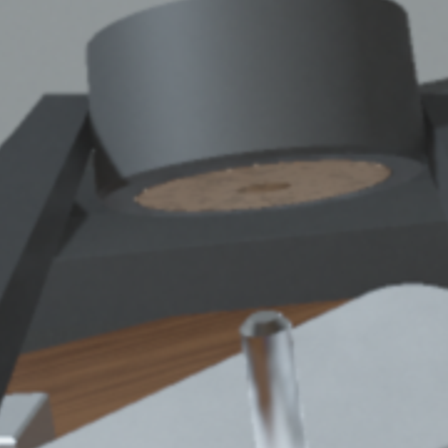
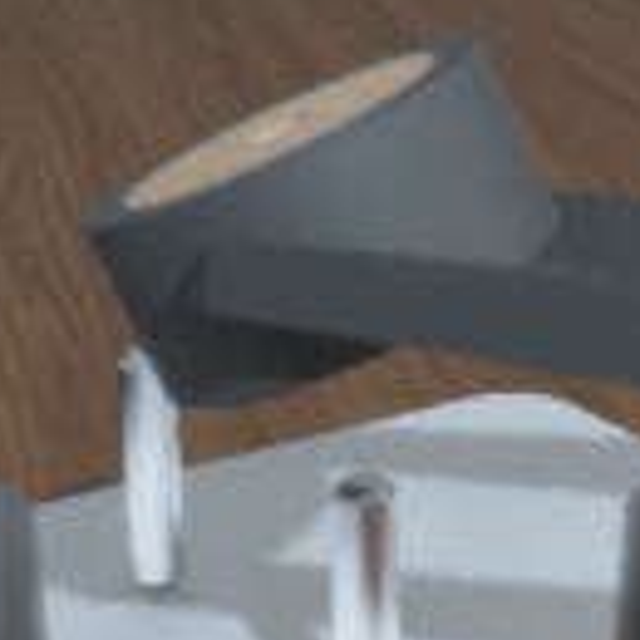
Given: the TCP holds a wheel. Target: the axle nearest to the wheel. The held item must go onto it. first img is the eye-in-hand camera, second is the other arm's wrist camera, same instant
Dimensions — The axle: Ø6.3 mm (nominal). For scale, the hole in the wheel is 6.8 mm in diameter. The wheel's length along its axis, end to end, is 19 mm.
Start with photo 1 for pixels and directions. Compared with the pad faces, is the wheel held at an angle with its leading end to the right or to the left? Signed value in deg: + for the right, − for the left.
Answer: +6
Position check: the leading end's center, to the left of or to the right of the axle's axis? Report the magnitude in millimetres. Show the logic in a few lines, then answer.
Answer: Leading end at [263, 188], axle at [263, 316]
Gap along the axis ≈ 16.2 mm
Pushed straight on, it lands at [281, 314]
Its miss has a component of 18.0 px to the right
Scale that way ≈ 8.1 px/mm
Offset = 18.0 / 8.1 = 2.2 mm
Answer: 2.2 mm right
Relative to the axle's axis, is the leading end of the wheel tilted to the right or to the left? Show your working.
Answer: Leading end at [263, 188]
10 mm back along its center line: [255, 108]
If it were straight, that would be at [252, 108]
The difference has a component of 2.7 px to the right
At about 8.2 px/mm, that's 2.7 / 8.2 = 0.3 mm
Its tail end leans asin(0.3 / 10) = 2° that way, so its leading end points to the left
Answer: Left
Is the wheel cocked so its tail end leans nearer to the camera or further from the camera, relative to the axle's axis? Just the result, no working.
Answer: Further
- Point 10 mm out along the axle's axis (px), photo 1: [252, 239]
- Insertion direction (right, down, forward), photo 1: [0.13, 0.98, 0.15]
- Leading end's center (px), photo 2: [364, 310]
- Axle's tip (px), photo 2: [363, 478]
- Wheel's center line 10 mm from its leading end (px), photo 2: [319, 215]
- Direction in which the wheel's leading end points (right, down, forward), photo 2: [0.41, 0.87, 0.27]
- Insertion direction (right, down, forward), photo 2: [0.01, 0.93, 0.36]
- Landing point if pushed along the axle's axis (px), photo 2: [366, 469]
